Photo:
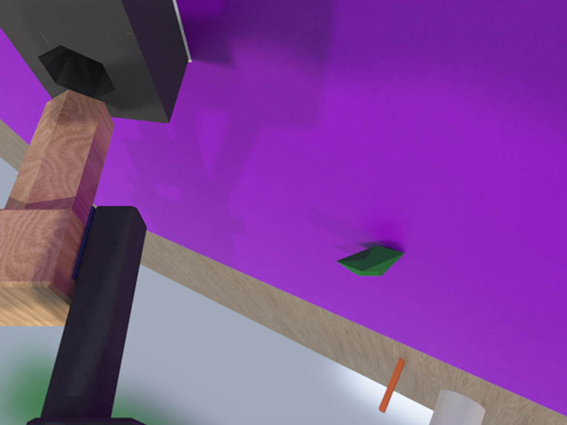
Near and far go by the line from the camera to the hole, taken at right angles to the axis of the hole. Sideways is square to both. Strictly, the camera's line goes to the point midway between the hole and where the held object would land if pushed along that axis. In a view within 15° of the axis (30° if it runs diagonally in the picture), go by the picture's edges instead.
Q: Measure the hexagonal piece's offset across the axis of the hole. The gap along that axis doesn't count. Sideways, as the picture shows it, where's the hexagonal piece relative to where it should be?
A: Too far right

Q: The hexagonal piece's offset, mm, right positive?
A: 5.9 mm

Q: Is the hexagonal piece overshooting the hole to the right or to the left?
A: right

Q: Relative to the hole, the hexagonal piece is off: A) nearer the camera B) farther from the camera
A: B

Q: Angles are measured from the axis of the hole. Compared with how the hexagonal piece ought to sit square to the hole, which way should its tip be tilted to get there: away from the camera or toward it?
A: Toward it

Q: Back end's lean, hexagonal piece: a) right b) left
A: a

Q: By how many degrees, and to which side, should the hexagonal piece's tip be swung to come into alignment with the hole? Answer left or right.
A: 3 degrees, right
